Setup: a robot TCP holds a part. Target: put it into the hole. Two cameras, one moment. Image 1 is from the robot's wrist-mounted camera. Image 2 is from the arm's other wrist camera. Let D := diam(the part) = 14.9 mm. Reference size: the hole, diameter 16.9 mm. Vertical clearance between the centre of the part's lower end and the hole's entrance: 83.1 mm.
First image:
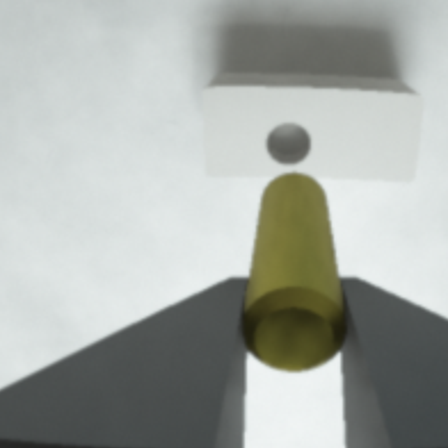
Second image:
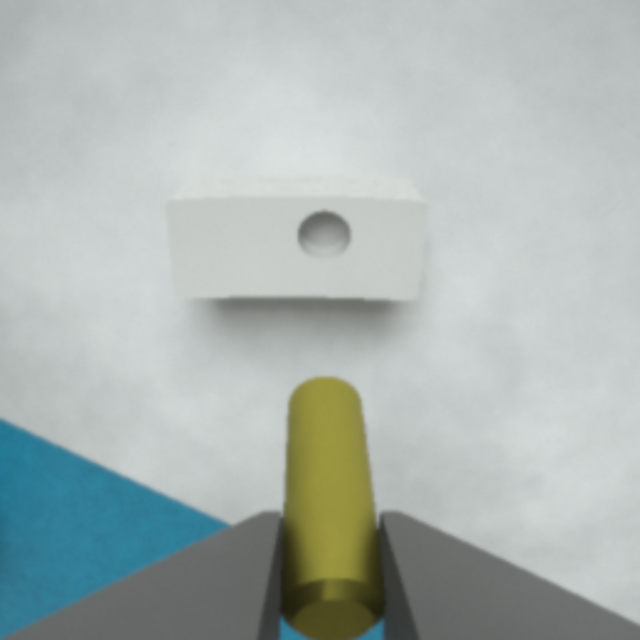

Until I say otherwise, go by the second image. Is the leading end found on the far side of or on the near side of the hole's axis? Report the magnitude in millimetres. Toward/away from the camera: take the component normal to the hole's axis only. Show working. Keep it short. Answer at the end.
The second image: leading end at (324, 402), hole at (324, 235)
The first image: leading end at (294, 200), hole at (288, 144)
Let g be the gap along the axis, d the offset away from the second image's camera, and s the offset to the right in the second image
s ≈ -0.6 mm
In the second image it looks 33.4 mm out along the axis: 0.29 g + 0.96 d + 0.01 s = 33.4
In the first image it looks 12.8 mm out along the axis: 0.27 g - 0.96 d - 0.02 s = 12.8
Solving: g = 82.5 mm, d = 9.9 mm
Answer: 9.9 mm to the far side
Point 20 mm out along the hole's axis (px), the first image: (289, 159)
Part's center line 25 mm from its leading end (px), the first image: (294, 249)
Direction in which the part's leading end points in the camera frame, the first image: [0.02, -0.54, 0.84]
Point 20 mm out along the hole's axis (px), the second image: (324, 255)
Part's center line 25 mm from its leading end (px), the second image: (328, 484)
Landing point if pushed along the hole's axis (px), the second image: (323, 264)
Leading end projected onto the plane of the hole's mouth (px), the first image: (289, 118)
